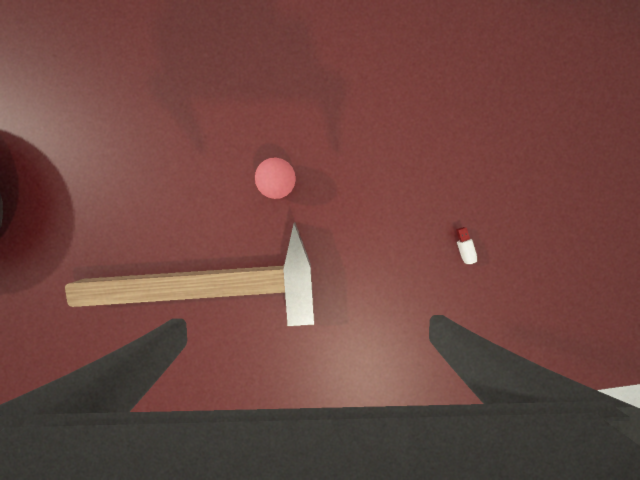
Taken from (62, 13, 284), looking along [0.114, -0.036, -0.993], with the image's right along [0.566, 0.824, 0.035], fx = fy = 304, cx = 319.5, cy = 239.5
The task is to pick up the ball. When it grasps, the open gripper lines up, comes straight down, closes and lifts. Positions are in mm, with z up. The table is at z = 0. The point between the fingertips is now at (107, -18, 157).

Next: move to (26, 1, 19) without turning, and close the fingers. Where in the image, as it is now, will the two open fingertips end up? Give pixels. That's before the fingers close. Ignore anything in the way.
(212, 178) and (336, 178)

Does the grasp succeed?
Yes

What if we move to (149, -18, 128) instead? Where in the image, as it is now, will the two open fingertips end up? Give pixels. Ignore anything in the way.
(256, 371) and (449, 367)

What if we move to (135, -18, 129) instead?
(240, 352) and (436, 349)

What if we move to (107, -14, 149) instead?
(200, 320) and (429, 317)

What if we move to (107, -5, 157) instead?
(212, 314) and (454, 311)

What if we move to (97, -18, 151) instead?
(178, 309) and (412, 306)

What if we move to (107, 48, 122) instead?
(311, 237) and (504, 236)

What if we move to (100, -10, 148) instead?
(201, 302) and (429, 299)

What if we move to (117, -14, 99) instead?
(239, 303) and (407, 301)
